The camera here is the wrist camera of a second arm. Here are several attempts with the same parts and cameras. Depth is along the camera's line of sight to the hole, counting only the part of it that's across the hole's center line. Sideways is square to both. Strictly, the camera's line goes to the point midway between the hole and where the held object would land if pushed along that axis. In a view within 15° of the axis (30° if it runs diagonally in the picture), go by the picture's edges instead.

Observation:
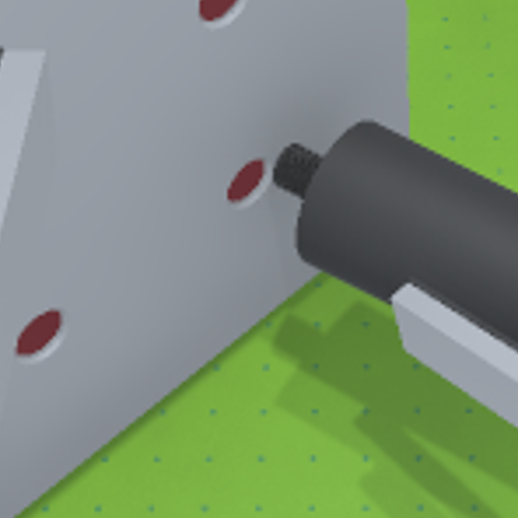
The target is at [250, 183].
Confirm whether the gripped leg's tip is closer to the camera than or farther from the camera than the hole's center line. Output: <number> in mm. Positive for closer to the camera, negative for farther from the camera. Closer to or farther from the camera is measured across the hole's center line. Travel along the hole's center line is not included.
-4
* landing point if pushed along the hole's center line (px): [282, 161]

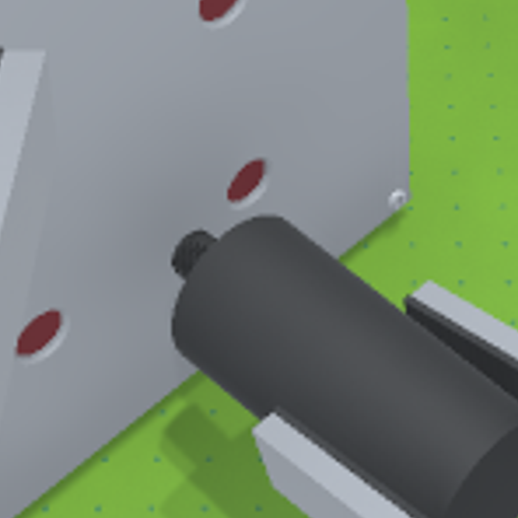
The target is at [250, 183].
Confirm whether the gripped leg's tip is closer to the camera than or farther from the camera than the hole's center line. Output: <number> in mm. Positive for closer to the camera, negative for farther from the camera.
+10
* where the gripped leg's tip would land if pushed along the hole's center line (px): [172, 234]

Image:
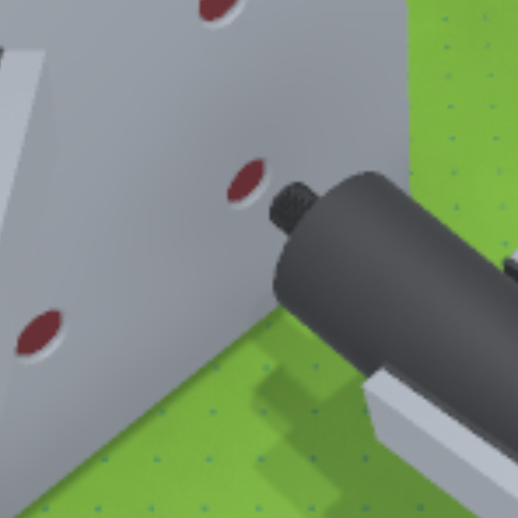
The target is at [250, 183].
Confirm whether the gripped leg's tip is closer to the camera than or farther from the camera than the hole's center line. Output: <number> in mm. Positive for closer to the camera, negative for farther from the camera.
+4
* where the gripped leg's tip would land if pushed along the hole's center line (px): [248, 170]

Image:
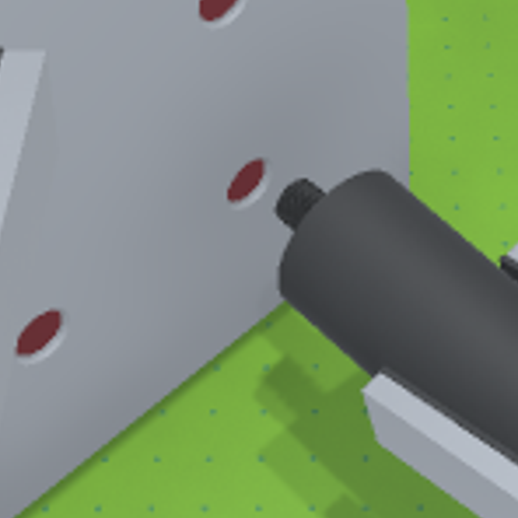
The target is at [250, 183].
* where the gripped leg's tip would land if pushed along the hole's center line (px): [258, 169]

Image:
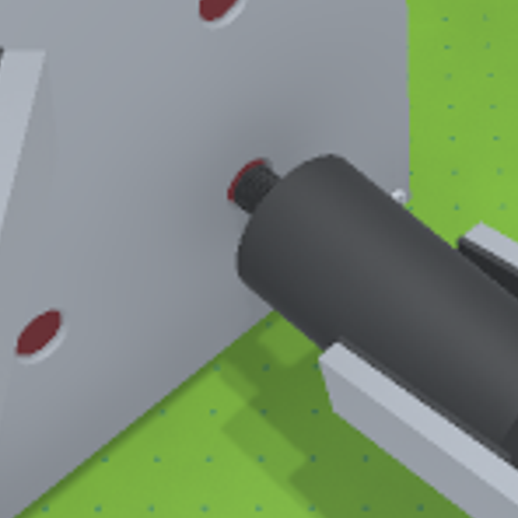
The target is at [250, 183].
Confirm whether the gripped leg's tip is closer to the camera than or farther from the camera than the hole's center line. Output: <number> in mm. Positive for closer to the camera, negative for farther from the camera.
0
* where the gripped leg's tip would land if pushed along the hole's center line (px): [250, 183]

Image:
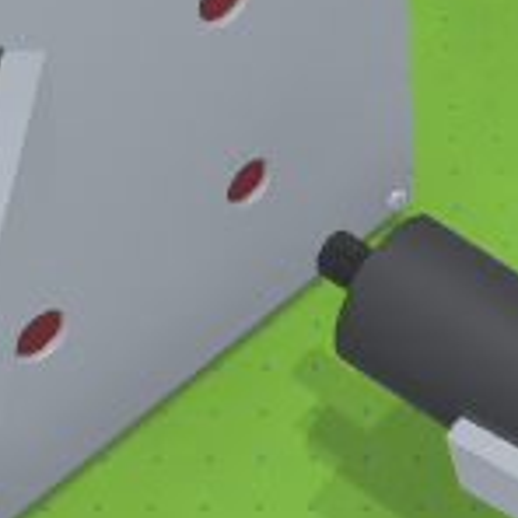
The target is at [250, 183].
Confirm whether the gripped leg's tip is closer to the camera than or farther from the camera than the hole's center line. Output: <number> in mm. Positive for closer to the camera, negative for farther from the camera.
0
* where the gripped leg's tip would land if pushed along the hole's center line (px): [250, 183]

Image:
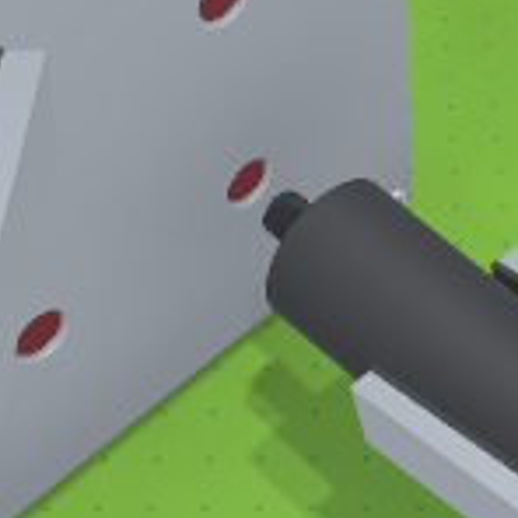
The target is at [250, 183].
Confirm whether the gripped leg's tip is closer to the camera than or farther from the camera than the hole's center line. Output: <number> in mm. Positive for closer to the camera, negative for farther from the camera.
0
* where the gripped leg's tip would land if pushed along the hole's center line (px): [249, 184]

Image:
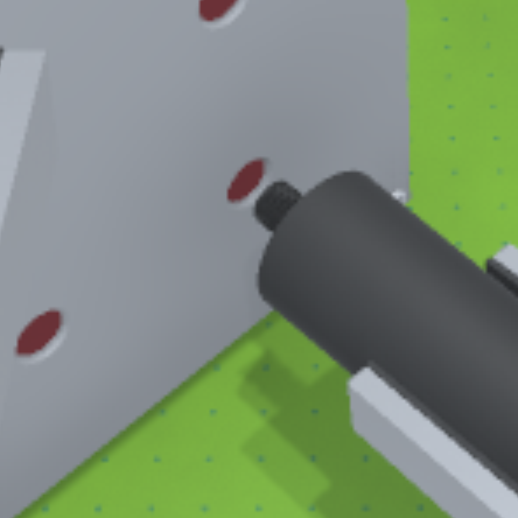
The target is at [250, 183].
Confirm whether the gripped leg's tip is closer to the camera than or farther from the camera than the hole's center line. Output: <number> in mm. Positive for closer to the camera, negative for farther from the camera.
0
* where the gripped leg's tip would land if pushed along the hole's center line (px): [249, 182]
